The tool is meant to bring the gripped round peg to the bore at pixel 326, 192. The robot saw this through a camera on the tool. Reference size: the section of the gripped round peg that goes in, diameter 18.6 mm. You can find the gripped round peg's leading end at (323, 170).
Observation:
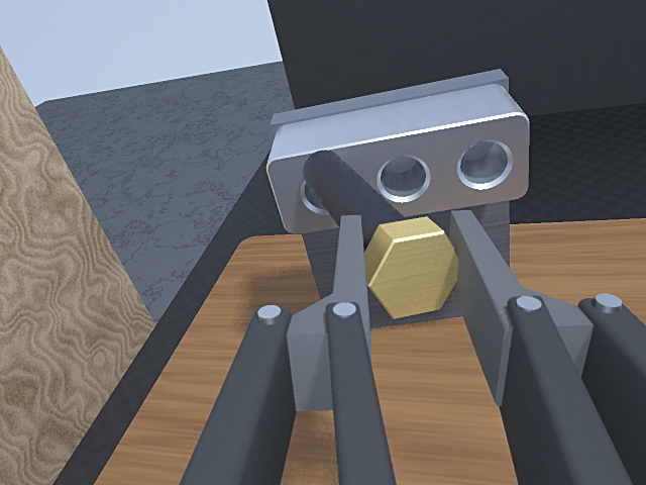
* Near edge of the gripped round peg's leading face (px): (323, 149)
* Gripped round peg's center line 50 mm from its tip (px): (359, 210)
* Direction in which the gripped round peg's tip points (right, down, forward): [-0.26, -0.41, 0.87]
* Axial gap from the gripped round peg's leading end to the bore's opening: 0.0032 m
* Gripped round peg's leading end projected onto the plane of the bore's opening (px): (323, 167)
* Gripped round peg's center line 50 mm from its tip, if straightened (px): (318, 233)
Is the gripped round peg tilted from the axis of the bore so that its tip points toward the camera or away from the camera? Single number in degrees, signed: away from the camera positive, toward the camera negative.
11
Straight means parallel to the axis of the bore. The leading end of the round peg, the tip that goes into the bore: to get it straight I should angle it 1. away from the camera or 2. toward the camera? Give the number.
2
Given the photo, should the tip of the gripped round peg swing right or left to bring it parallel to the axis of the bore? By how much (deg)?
Right, 16°
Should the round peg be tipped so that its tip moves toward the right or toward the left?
Its tip should move toward the right.
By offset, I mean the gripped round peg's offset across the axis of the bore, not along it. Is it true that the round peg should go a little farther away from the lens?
Yes
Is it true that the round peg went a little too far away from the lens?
No
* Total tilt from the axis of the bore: 19°
